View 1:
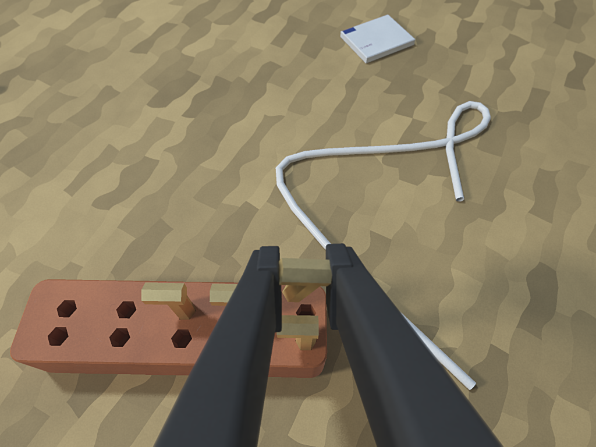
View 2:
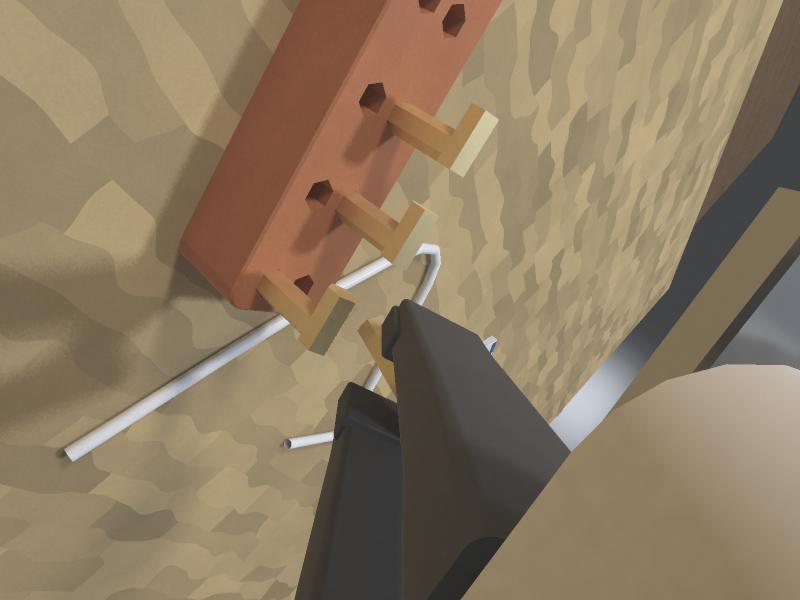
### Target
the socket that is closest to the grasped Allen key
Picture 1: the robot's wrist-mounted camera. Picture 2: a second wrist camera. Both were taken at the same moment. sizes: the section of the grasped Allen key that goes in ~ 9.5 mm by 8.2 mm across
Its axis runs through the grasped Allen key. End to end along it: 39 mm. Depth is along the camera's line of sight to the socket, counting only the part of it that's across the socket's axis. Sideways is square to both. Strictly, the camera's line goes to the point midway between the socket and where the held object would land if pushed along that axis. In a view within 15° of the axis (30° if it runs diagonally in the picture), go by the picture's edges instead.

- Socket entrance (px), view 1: (306, 312)
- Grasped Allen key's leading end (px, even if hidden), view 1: (292, 292)
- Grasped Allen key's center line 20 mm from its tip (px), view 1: (304, 282)
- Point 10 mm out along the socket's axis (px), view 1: (306, 306)
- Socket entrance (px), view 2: (301, 288)
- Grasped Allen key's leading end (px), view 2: (371, 324)
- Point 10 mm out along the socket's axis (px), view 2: (321, 306)
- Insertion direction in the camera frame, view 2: [-0.69, -0.56, 0.47]
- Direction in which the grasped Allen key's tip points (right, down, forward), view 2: [-0.47, -0.72, 0.52]
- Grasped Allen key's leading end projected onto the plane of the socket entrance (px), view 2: (310, 271)
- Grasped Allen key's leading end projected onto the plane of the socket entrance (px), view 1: (293, 313)
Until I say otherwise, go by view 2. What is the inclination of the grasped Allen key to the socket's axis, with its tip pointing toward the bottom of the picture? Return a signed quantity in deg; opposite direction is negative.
-16
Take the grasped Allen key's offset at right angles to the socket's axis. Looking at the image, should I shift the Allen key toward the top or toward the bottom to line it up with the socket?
Shift it toward the bottom of the image.
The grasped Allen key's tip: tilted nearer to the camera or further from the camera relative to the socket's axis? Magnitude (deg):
Further, 3°
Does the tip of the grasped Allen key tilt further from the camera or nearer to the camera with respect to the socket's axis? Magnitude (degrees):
Further, 3°
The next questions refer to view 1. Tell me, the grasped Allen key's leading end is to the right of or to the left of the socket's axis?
Left
